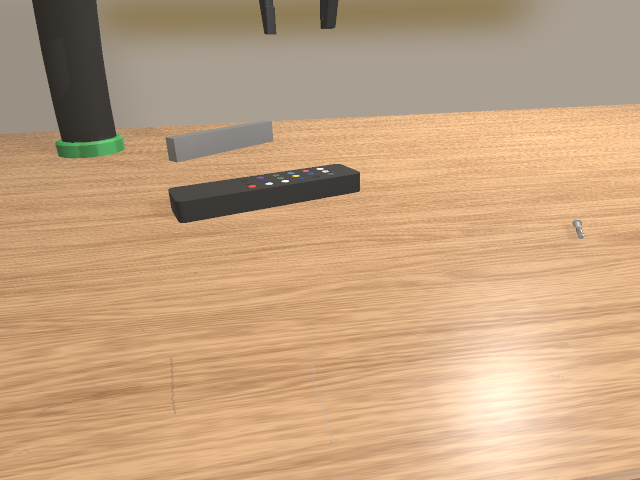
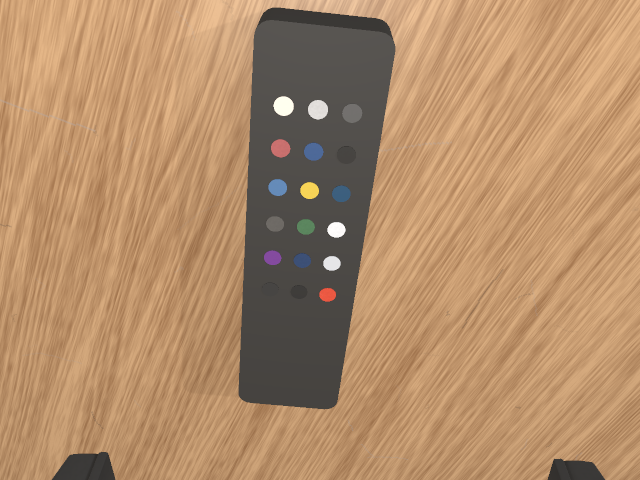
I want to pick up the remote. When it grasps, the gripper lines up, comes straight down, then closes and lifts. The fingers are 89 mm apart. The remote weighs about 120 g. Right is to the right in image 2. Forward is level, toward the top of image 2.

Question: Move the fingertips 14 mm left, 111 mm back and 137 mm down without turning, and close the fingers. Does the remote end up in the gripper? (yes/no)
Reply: yes

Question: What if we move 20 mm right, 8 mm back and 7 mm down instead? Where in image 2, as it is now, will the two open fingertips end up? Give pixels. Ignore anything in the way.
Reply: (219, 463) and (624, 469)

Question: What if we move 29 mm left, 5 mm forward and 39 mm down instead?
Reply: (40, 323) and (391, 327)
